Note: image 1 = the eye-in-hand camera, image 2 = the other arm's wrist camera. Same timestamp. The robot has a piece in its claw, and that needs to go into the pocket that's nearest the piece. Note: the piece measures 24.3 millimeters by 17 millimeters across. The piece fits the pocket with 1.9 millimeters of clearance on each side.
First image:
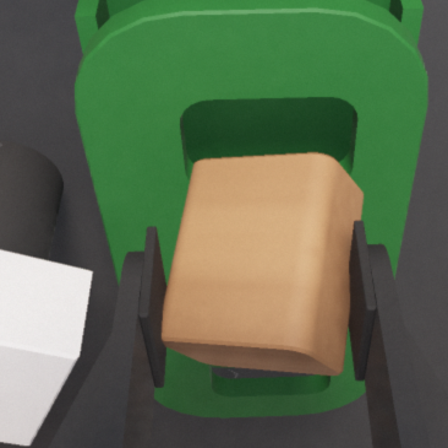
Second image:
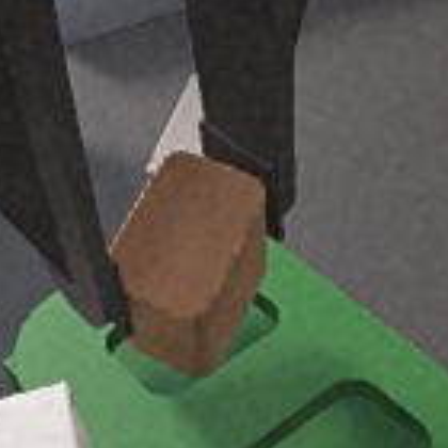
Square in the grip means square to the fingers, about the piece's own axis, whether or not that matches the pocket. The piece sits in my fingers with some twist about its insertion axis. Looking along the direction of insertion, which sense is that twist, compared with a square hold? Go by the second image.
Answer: Counterclockwise

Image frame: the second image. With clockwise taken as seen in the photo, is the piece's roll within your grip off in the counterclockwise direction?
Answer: Yes
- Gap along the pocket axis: 6 mm

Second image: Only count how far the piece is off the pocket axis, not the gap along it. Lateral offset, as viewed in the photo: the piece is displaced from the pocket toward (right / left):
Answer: Right

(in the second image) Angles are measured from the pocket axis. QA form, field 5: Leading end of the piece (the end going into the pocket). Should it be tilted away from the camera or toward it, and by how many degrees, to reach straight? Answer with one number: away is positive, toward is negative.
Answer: -23°

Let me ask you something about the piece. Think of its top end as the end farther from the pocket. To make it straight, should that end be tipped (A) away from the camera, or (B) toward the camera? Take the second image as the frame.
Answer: A
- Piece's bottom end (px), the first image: (279, 178)
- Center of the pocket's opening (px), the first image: (269, 146)
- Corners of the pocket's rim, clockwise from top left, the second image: (94, 338), (219, 259), (292, 318), (162, 406)
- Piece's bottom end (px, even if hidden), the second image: (197, 302)
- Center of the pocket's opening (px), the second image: (192, 328)

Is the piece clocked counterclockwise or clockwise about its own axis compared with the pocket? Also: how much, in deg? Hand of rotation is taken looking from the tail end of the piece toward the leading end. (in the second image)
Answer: 24° counterclockwise
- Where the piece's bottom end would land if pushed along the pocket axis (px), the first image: (277, 151)
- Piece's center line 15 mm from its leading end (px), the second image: (190, 266)
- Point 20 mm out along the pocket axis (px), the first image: (273, 244)
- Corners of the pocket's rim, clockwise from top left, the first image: (176, 100), (360, 95), (350, 187), (187, 192)
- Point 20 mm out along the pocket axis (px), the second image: (175, 243)
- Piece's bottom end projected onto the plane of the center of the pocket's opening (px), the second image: (201, 327)
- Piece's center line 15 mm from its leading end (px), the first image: (263, 269)

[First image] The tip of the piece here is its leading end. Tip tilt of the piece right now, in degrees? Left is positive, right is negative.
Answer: -12°

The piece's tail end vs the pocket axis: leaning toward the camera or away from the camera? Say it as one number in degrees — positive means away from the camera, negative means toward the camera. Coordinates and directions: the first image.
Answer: +20

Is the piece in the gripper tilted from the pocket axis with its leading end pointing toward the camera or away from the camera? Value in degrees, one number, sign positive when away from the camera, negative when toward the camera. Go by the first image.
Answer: -20
